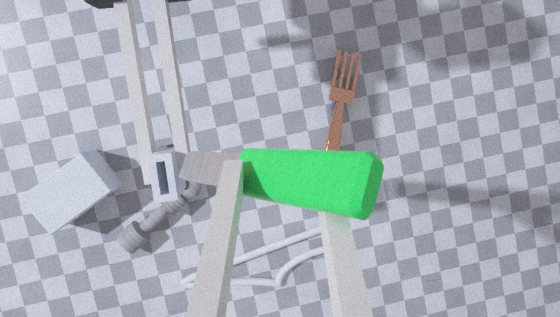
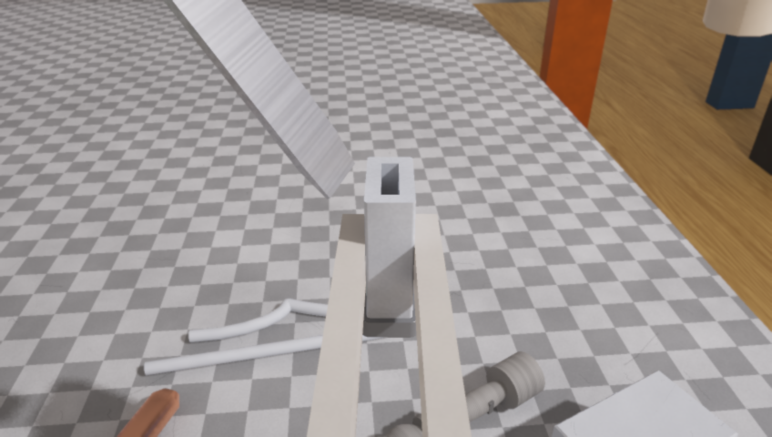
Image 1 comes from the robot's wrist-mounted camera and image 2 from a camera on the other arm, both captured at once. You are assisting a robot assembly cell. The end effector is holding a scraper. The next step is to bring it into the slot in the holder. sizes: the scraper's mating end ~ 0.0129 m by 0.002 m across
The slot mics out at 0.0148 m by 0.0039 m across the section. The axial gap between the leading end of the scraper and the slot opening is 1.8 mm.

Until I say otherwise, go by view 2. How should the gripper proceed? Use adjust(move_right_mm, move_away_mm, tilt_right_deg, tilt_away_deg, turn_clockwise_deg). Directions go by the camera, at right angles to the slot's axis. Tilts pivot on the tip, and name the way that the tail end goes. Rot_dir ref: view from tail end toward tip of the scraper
adjust(10.3, 4.4, 32, -1, -29)
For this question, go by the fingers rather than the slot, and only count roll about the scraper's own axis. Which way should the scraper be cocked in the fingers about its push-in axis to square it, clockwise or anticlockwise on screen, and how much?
anticlockwise, 21°
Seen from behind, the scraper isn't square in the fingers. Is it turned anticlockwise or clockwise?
clockwise
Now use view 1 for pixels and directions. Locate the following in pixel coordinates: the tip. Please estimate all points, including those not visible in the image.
[183, 165]
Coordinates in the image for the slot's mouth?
[162, 178]
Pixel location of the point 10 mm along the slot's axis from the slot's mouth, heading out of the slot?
[158, 182]
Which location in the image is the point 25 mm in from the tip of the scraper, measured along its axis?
[210, 168]
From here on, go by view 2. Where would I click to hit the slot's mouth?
[390, 178]
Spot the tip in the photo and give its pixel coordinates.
[341, 180]
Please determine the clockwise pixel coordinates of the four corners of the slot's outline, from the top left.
[381, 163], [398, 163], [399, 194], [380, 194]
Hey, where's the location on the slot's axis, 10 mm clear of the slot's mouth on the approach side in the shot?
[390, 135]
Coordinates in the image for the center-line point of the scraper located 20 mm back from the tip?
[282, 103]
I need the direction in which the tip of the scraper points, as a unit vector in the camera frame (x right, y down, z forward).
[0.54, 0.72, 0.44]
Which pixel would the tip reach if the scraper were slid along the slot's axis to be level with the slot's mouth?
[341, 188]
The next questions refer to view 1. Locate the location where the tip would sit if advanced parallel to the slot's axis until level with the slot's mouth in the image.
[184, 164]
